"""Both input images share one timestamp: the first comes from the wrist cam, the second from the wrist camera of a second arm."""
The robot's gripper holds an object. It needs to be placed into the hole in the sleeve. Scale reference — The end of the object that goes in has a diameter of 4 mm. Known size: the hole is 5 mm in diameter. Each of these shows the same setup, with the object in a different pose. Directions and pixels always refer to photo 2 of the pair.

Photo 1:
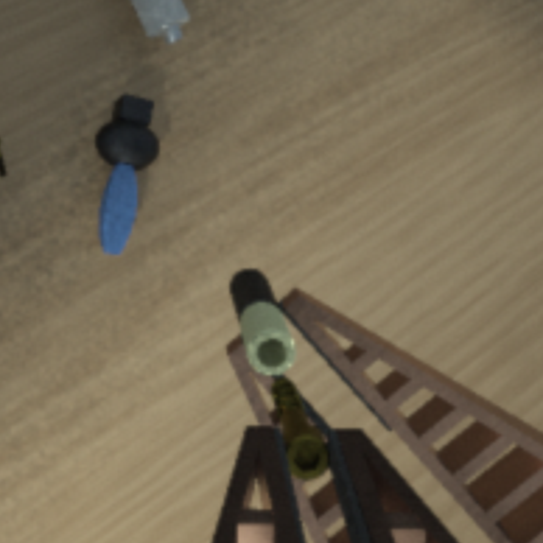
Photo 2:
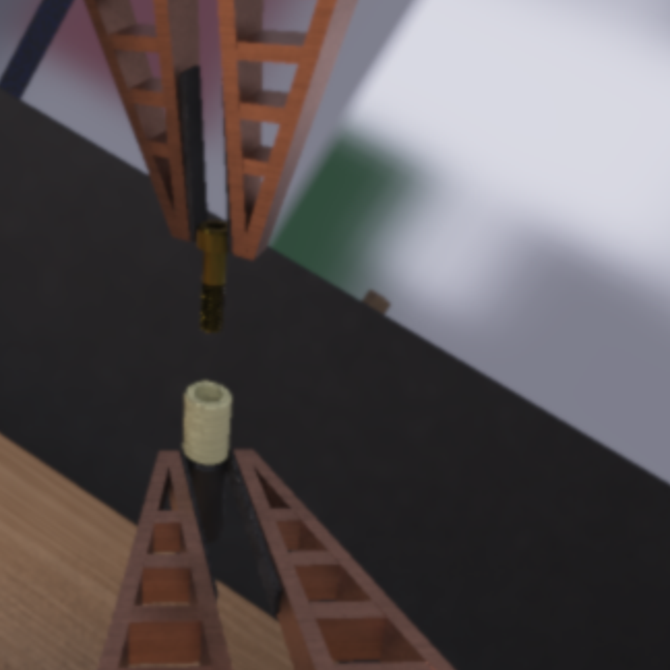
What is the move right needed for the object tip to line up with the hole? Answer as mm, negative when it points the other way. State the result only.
0.1
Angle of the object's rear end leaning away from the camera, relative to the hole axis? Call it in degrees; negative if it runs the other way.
0
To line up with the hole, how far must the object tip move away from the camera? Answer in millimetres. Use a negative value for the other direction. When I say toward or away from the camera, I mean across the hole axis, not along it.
-0.4
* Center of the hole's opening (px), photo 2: (208, 393)

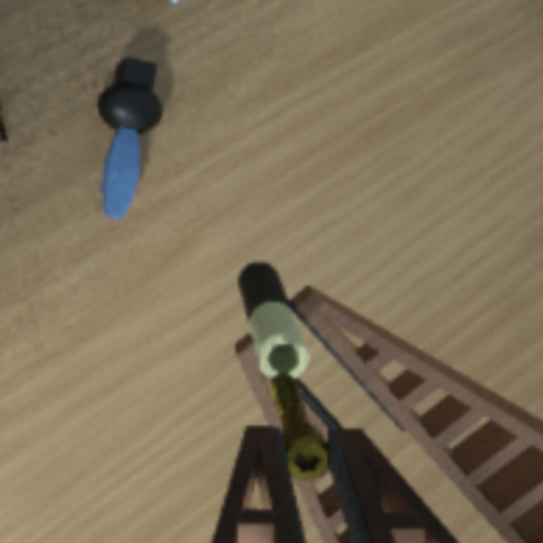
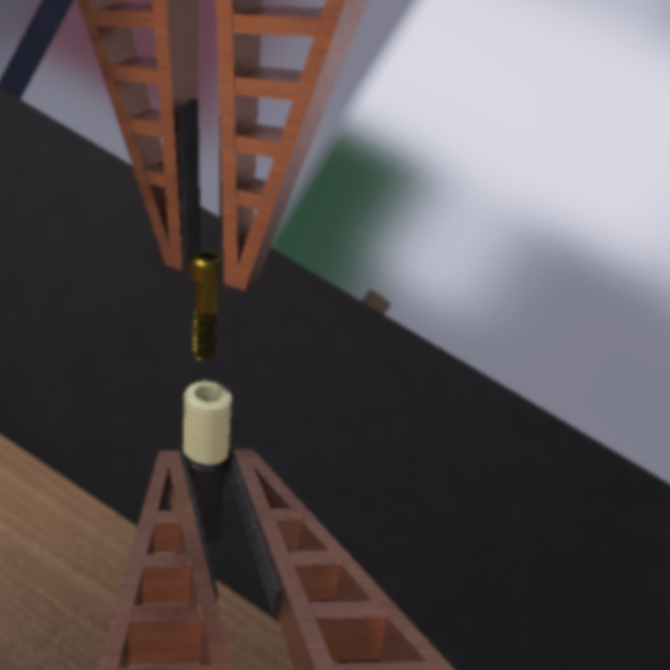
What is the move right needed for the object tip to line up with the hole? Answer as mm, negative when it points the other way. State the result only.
1.1
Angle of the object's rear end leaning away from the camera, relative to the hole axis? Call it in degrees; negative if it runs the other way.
0
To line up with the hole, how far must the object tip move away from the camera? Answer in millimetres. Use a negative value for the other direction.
-0.5
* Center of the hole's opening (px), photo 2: (208, 393)

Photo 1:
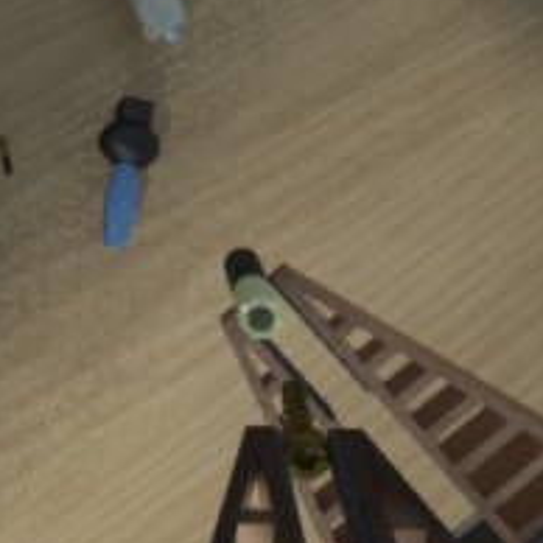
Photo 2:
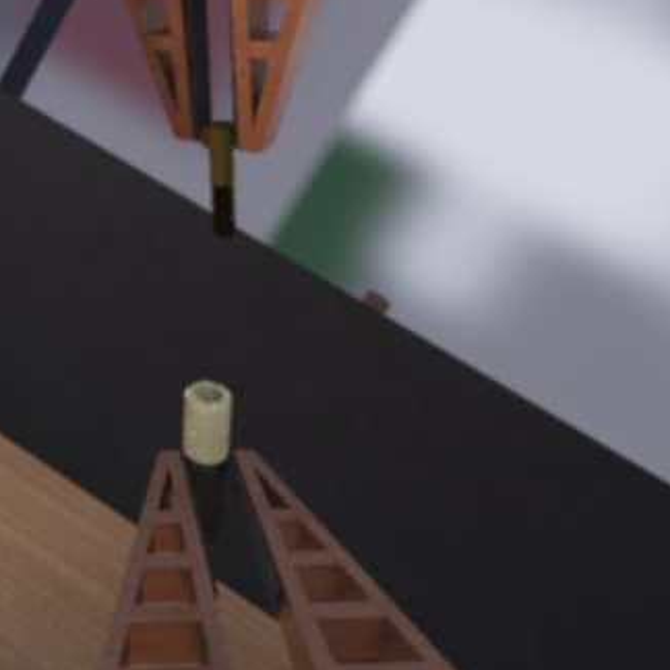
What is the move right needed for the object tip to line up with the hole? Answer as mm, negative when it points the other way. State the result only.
-1.1
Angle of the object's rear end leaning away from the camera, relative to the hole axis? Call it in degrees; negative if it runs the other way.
3
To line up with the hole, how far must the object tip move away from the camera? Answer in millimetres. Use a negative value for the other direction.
-0.7
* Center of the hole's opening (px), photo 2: (208, 393)

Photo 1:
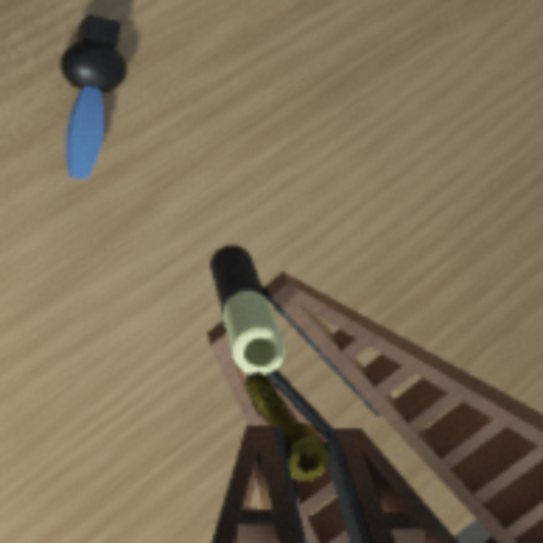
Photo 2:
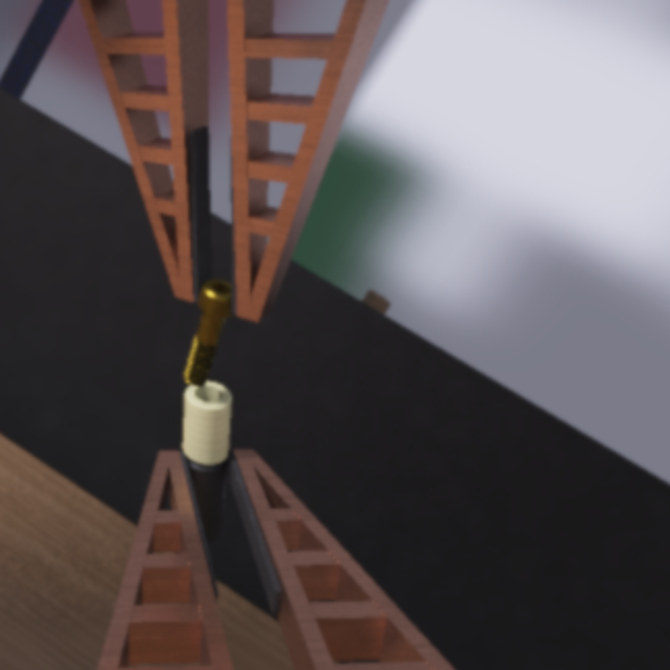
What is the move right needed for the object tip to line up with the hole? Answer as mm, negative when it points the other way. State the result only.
2.4
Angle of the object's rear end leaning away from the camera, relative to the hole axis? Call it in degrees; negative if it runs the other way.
-4
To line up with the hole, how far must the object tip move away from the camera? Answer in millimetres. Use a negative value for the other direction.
1.9
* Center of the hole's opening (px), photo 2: (208, 393)

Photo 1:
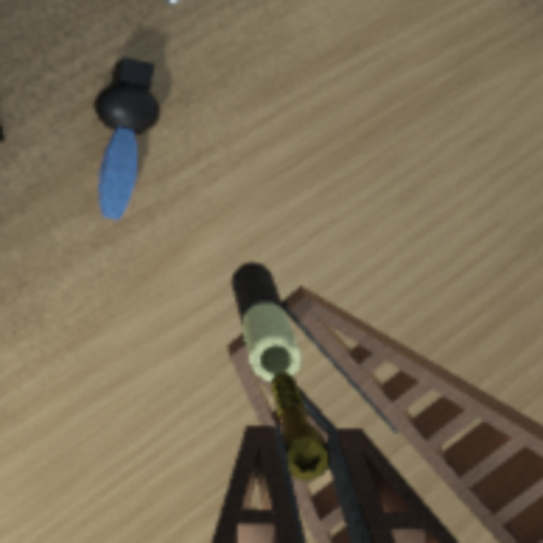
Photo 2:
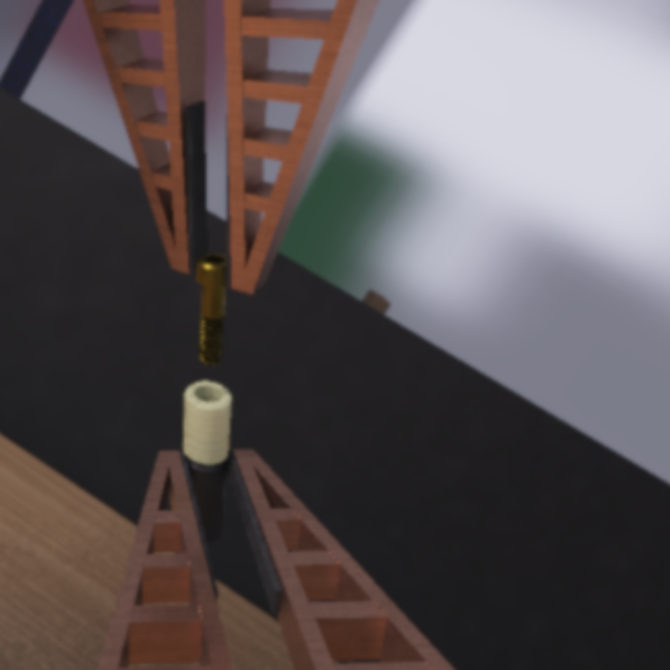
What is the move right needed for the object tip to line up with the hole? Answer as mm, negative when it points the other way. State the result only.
0.0
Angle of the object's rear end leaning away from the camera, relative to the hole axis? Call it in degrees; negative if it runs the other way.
0
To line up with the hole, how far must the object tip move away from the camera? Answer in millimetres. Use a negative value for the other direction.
0.0
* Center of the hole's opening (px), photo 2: (208, 393)
